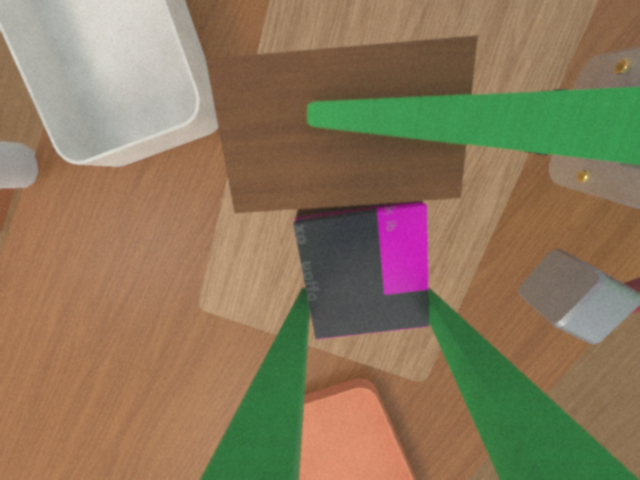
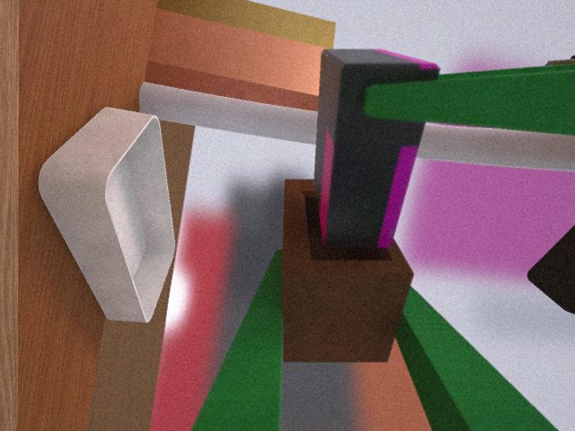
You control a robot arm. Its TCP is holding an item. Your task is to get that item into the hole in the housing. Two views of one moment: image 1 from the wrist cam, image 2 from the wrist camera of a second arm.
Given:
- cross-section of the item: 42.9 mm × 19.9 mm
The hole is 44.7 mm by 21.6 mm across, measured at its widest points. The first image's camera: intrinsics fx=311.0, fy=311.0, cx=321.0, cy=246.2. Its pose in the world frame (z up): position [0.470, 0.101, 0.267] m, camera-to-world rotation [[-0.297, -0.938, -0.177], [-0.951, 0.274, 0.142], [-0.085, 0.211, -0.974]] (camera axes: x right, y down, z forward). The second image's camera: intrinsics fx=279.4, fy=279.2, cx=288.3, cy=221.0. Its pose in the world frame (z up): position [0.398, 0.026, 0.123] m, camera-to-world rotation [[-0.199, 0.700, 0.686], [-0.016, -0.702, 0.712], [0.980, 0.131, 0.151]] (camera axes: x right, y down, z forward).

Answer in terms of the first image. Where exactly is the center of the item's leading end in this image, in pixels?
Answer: (355, 203)
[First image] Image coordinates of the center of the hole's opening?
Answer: (354, 192)
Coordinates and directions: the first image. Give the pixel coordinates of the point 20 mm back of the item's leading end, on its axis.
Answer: (361, 255)
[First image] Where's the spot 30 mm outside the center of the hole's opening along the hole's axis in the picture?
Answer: (357, 268)
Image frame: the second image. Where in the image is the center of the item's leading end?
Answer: (345, 210)
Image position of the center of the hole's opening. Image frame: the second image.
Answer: (336, 218)
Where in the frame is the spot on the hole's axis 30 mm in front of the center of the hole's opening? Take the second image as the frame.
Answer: (345, 135)
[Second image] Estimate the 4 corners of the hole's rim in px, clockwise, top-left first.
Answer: (304, 192), (354, 192), (384, 255), (311, 255)
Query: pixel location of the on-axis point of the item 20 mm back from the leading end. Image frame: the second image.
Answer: (352, 158)
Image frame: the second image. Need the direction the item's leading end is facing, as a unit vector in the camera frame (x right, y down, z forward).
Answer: [0.00, 0.82, 0.58]
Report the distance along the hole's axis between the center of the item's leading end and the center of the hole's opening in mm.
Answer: 3.4 mm
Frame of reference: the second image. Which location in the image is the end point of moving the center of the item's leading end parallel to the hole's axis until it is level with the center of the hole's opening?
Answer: (344, 218)
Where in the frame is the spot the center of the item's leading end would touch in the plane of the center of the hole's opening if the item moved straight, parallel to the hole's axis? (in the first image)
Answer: (355, 194)
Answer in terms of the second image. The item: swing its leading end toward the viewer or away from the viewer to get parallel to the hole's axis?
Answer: toward
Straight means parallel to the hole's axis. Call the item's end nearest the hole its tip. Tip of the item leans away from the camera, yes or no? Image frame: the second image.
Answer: Yes
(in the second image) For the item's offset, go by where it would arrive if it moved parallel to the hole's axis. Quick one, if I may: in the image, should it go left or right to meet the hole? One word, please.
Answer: left
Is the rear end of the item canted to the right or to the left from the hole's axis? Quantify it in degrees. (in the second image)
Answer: right, 1°
